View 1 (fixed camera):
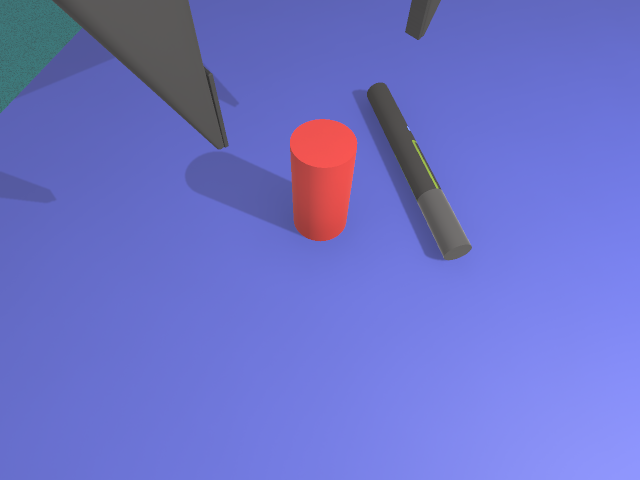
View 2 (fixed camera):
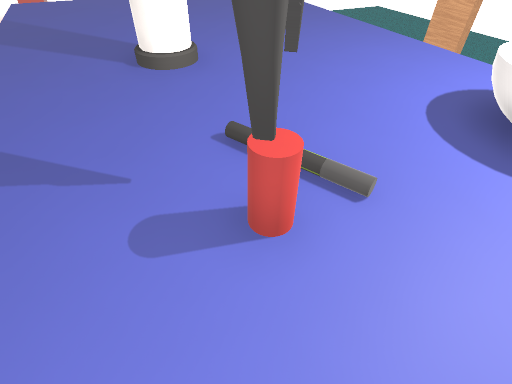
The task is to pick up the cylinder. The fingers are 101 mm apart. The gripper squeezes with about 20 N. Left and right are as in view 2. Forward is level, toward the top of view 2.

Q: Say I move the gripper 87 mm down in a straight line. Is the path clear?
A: Yes
